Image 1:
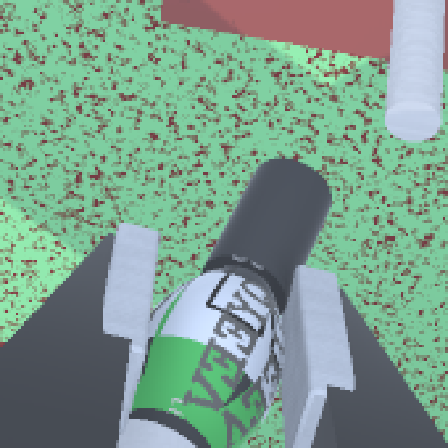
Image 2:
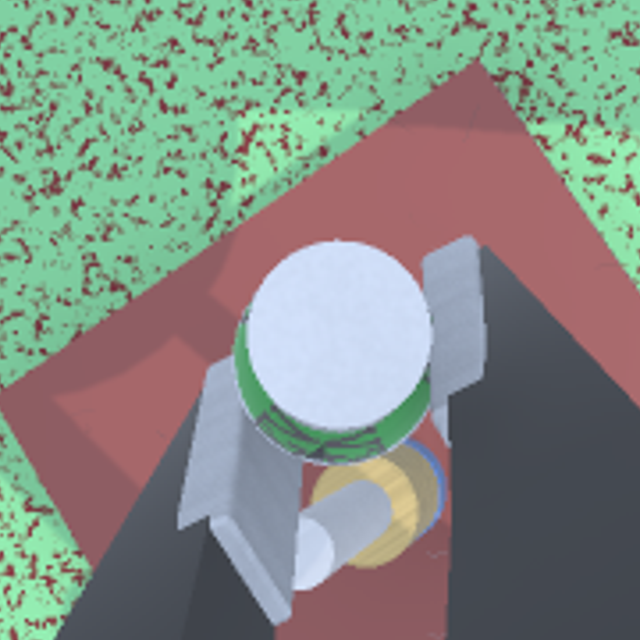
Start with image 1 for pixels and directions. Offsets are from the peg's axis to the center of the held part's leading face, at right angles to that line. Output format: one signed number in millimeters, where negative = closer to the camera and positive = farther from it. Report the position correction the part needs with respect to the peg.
-13
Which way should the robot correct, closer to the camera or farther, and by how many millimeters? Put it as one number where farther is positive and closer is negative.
-13 mm
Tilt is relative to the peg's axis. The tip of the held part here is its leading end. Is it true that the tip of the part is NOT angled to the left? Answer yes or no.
yes
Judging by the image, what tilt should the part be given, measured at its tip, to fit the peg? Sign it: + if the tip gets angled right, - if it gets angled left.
-13°
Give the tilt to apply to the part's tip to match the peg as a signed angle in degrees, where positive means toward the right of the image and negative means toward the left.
-13°
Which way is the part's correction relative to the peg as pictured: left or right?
Right
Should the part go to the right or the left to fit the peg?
It should go to the right.
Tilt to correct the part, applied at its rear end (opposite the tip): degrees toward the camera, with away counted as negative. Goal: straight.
-3°
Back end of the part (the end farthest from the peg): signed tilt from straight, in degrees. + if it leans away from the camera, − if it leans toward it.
-3°
